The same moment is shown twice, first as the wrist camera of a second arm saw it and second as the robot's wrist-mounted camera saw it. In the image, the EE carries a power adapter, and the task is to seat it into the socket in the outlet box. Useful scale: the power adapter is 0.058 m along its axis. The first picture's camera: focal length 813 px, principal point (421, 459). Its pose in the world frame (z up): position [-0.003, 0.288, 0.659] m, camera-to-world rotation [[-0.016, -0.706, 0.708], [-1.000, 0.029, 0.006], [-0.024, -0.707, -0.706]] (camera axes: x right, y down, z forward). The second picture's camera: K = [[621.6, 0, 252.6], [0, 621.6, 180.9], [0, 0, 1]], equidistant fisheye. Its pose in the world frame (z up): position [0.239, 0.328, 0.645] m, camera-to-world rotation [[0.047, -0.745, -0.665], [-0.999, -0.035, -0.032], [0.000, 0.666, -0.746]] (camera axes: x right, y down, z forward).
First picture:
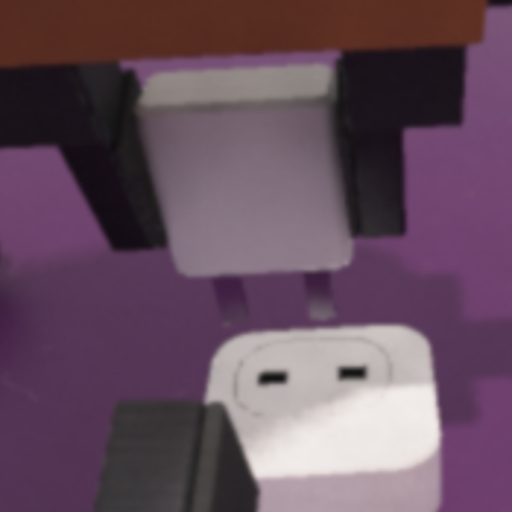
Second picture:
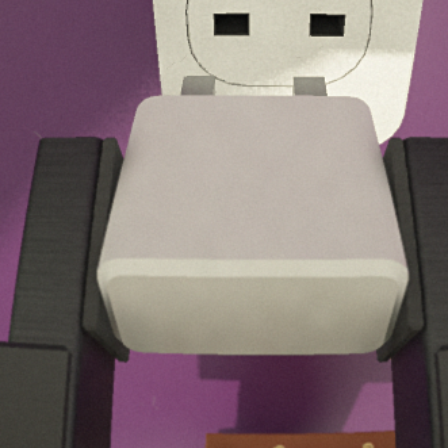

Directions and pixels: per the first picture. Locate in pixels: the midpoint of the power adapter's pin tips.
(279, 317)

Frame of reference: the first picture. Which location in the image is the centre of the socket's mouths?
(312, 375)

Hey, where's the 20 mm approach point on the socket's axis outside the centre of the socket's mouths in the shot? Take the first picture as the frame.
(303, 315)

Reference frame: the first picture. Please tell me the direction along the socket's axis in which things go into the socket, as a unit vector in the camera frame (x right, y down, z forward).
[0.02, 0.71, 0.71]

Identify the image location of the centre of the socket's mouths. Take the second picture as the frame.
(279, 24)

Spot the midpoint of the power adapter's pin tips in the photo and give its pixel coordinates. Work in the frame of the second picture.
(254, 82)

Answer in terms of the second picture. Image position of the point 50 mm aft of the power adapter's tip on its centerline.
(252, 275)

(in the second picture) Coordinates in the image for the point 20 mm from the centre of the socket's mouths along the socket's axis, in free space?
(283, 69)

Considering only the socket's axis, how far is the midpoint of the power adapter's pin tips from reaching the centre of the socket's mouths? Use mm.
21 mm

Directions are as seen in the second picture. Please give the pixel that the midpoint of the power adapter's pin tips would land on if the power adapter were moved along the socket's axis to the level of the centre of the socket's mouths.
(253, 33)

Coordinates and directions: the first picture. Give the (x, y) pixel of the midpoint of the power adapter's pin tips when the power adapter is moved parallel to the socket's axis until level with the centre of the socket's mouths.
(291, 381)

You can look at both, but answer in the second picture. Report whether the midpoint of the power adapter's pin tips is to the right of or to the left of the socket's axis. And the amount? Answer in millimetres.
left, 6 mm

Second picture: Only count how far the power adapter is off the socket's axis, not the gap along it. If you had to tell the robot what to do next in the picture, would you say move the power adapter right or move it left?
I'd say move it right.

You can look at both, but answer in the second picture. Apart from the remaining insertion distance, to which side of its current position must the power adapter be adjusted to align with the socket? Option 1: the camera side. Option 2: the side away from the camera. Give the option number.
1

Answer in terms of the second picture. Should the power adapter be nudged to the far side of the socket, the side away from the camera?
No

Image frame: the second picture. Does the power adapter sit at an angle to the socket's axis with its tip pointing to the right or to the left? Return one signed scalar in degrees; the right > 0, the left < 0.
0.3
